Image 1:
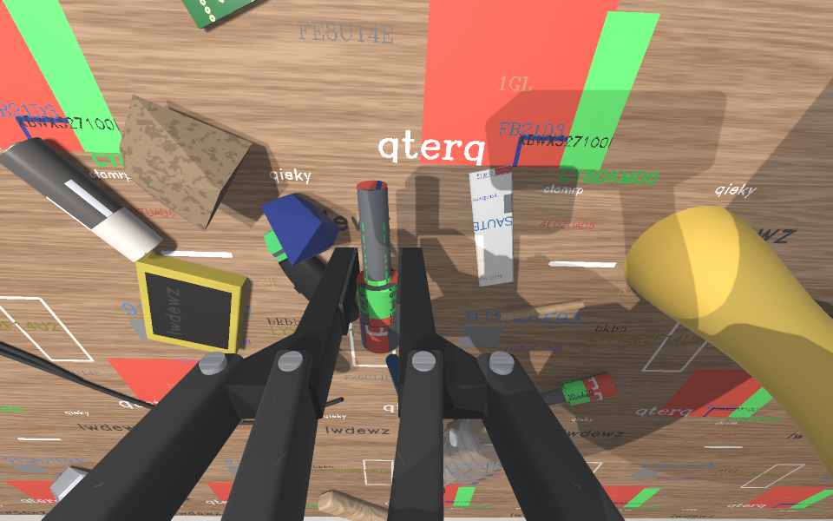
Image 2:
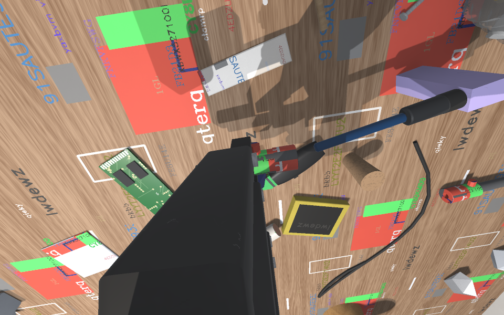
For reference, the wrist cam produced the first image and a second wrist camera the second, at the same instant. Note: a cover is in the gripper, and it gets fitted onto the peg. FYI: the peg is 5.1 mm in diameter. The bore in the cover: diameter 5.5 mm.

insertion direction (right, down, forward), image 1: [0.17, 0.79, 0.59]

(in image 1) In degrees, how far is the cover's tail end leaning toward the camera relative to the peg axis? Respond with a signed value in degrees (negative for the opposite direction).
-1

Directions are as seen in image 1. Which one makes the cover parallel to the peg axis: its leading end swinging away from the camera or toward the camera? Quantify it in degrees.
1 degree away
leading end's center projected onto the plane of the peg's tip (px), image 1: (388, 358)
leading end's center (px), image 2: (295, 157)
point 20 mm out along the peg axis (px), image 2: (280, 160)
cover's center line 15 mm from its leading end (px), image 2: (269, 161)
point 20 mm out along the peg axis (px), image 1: (379, 321)
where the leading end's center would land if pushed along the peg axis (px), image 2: (315, 150)
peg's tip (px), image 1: (391, 357)
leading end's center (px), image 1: (381, 338)
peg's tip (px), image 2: (314, 148)

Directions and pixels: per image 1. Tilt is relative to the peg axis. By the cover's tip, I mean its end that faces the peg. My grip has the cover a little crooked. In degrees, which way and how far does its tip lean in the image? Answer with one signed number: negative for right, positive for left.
11°

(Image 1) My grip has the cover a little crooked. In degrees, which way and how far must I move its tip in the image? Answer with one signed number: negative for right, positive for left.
-11°
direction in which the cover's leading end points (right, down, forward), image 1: [0.00, 0.84, 0.54]
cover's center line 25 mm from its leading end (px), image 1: (378, 282)

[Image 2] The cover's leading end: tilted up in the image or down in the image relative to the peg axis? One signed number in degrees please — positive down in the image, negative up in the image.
11

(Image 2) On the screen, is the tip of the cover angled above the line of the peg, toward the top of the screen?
No
